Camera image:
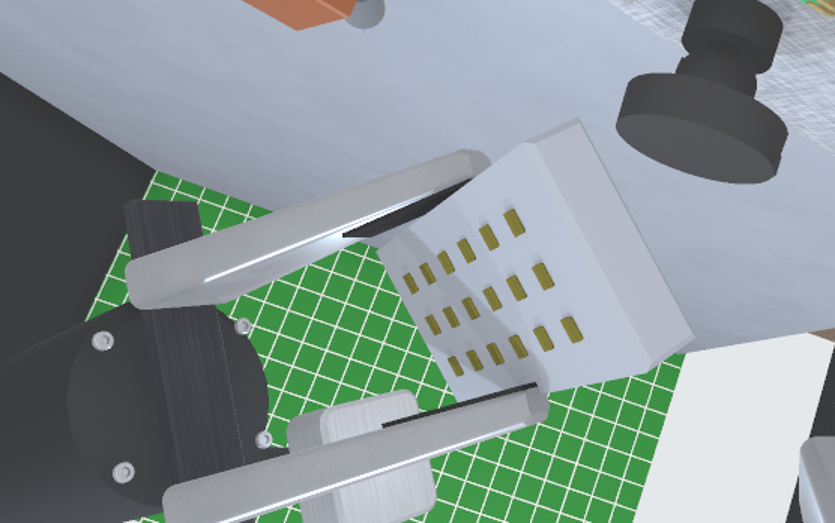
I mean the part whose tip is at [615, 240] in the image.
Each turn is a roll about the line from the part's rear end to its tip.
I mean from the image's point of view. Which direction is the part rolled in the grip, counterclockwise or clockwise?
counterclockwise

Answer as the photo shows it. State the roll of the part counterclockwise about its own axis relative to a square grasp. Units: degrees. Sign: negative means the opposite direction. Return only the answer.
17

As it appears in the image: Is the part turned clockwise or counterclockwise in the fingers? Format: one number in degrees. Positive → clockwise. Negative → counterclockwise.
-17
